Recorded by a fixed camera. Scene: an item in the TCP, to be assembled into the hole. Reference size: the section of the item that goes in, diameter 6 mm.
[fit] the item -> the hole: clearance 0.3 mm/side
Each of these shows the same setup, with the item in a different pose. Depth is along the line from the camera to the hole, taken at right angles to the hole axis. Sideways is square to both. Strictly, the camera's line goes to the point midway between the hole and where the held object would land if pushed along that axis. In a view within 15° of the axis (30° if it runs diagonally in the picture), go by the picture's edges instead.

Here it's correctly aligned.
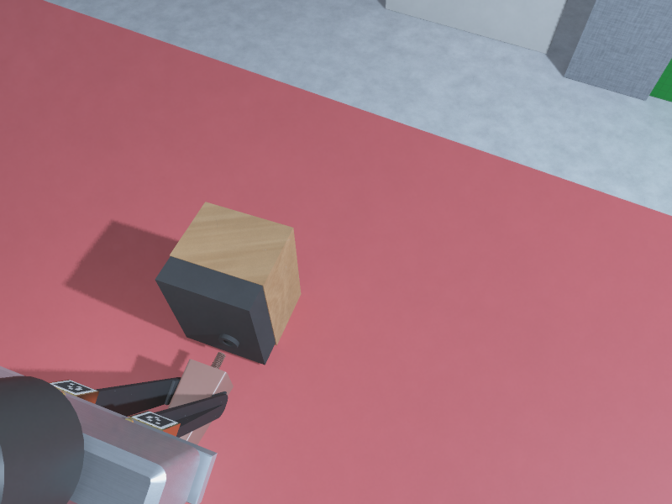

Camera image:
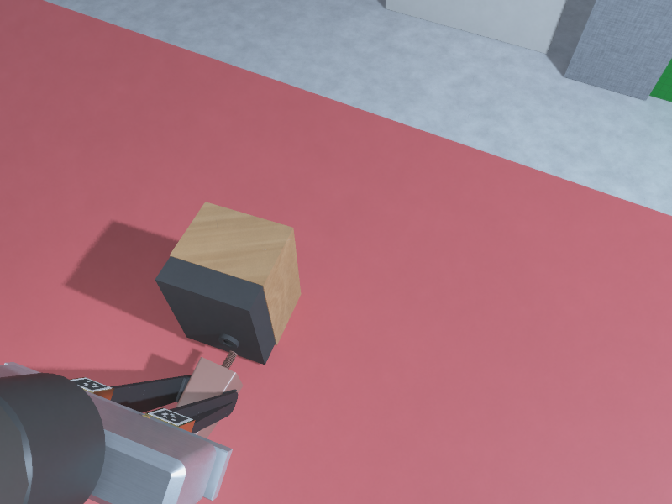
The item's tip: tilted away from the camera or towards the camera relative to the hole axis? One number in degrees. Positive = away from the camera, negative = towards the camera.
-4.0
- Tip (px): (233, 352)
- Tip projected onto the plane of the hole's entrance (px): (236, 347)
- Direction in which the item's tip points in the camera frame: [0.42, -0.77, 0.48]
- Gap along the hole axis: 4.3 mm

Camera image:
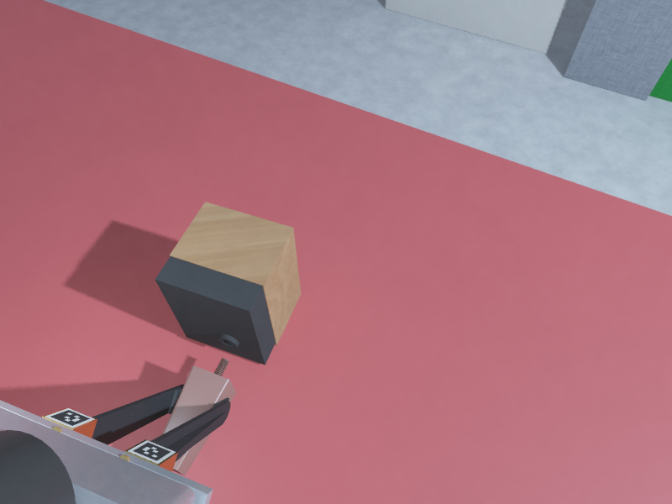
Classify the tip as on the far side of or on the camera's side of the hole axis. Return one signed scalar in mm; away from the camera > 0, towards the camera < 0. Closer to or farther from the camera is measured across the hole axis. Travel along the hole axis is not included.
2.3
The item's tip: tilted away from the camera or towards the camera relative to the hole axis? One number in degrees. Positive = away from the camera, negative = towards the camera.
-2.1
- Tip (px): (225, 360)
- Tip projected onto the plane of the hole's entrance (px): (232, 346)
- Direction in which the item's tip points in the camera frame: [0.36, -0.78, 0.51]
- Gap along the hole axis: 10.1 mm

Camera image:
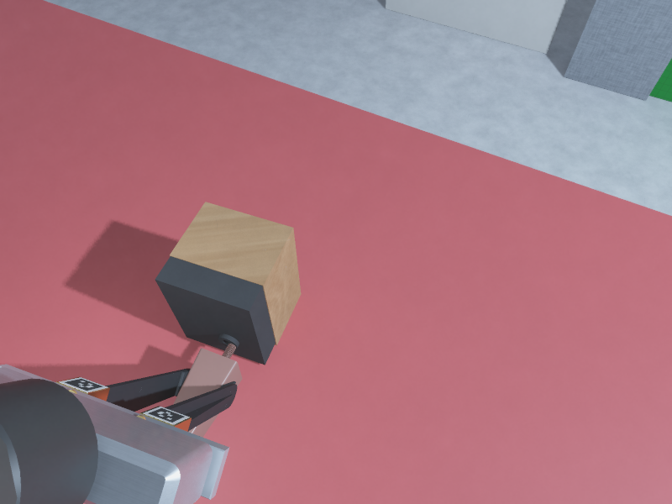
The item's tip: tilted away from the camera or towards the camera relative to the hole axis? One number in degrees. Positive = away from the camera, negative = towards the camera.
2.9
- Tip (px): (232, 345)
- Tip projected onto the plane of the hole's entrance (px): (232, 345)
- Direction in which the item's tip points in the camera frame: [0.37, -0.72, 0.58]
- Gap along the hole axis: 0.3 mm

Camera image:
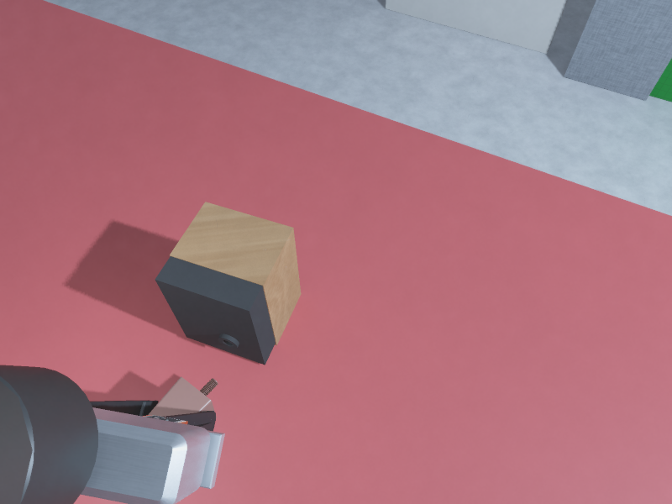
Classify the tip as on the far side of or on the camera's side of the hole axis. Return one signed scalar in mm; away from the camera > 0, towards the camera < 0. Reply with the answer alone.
0.0
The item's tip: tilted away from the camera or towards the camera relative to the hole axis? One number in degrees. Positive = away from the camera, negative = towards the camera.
1.1
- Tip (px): (215, 381)
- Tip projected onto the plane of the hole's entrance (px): (233, 346)
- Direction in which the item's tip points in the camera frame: [0.58, -0.59, 0.56]
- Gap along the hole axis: 26.3 mm

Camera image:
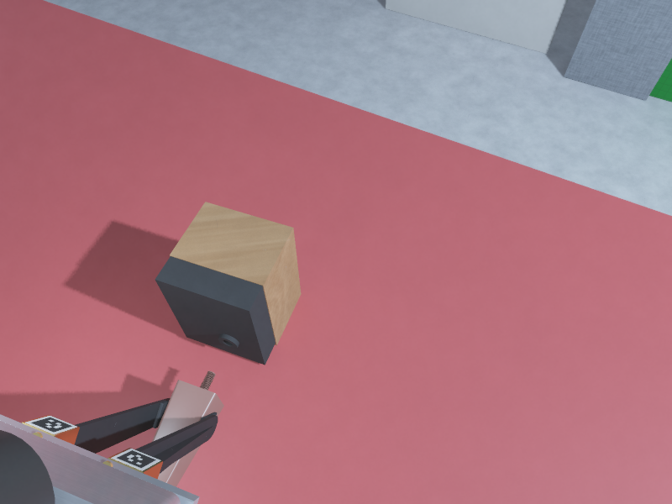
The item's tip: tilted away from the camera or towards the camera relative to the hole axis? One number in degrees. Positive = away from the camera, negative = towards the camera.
-1.6
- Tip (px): (211, 372)
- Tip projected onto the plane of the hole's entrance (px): (227, 343)
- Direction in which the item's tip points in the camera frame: [0.34, -0.79, 0.51]
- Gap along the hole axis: 22.3 mm

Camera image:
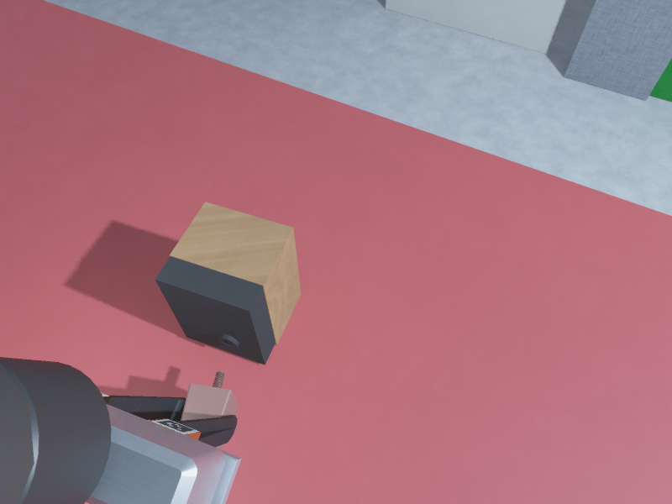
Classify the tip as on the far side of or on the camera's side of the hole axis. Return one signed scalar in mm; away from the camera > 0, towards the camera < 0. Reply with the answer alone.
-8.0
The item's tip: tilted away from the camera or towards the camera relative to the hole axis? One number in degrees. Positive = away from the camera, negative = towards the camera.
4.0
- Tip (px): (221, 372)
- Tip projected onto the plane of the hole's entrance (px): (236, 343)
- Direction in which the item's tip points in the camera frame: [0.16, -0.81, 0.57]
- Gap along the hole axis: 21.9 mm
